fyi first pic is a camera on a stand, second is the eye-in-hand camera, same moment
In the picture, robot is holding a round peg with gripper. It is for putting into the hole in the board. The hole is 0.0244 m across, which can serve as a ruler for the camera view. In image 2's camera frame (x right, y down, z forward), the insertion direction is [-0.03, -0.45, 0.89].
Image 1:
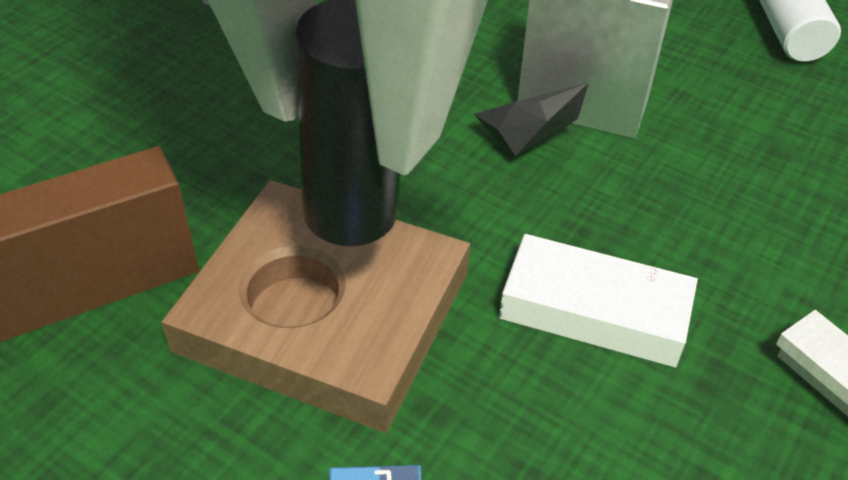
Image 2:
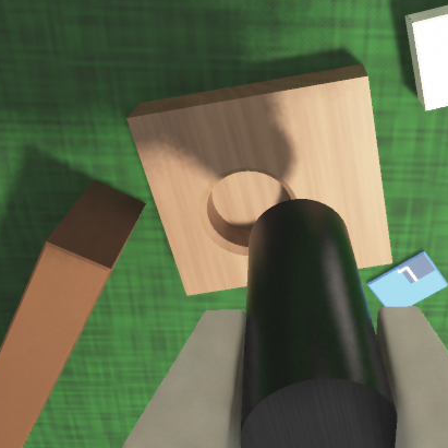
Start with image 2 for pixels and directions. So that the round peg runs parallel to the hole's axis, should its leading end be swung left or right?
Right
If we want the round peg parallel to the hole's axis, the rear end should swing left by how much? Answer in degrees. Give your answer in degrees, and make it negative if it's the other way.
4
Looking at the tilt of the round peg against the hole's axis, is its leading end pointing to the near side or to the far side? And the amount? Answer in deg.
0°
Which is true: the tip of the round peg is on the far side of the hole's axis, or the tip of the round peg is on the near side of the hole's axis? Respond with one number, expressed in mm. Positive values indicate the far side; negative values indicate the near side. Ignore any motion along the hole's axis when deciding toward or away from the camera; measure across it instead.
-10
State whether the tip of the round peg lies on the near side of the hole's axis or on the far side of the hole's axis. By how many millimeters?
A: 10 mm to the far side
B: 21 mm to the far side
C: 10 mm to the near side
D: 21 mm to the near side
C
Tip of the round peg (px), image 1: (350, 210)
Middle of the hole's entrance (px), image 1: (292, 285)
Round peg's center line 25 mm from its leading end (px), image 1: (351, 133)
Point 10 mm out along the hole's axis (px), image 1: (289, 260)
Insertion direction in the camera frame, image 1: [-0.02, 0.67, 0.74]
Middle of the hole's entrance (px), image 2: (249, 213)
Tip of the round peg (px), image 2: (299, 243)
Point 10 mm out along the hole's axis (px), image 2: (246, 231)
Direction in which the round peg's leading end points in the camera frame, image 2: [-0.09, -0.44, 0.89]
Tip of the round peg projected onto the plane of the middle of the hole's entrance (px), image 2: (299, 186)
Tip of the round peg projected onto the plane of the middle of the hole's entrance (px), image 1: (354, 288)
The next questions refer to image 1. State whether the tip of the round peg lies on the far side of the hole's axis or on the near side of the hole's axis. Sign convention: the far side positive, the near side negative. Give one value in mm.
-3
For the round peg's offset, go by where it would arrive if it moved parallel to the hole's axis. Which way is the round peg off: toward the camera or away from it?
Toward the camera, 3 mm.
